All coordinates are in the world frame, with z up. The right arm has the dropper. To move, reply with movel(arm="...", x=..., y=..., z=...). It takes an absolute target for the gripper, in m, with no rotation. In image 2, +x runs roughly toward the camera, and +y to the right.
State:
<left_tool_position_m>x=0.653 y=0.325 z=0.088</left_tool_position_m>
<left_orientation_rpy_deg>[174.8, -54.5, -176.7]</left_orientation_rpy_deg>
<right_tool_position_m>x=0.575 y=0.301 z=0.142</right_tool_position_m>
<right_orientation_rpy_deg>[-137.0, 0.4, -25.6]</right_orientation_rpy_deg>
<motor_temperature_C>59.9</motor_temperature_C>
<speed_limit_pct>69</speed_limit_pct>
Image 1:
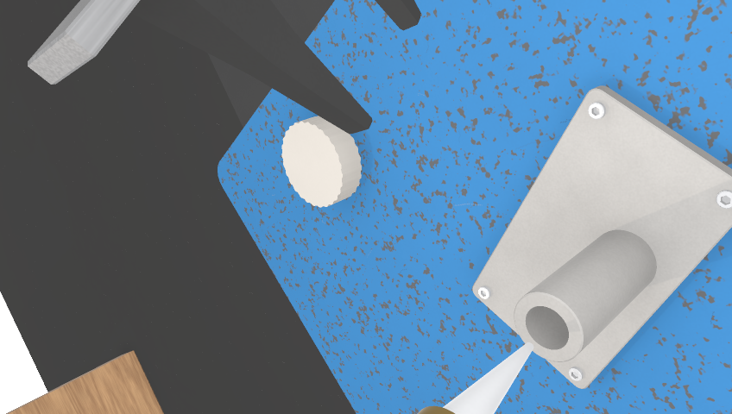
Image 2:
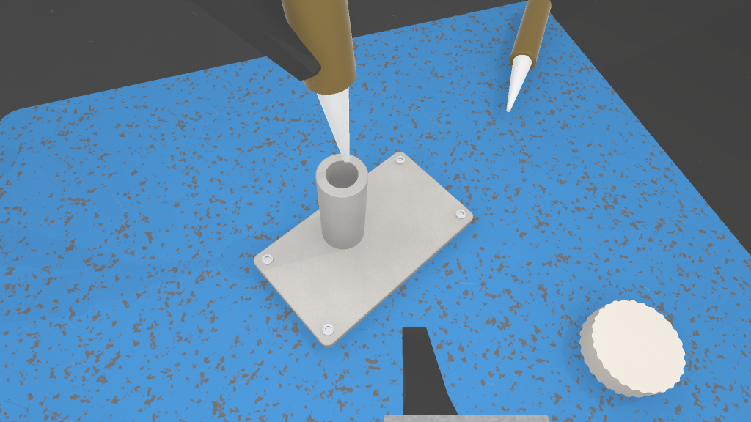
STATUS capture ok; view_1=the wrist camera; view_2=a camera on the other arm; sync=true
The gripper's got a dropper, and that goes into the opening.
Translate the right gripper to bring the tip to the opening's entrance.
movel(arm="right", x=0.577, y=0.299, z=0.135)
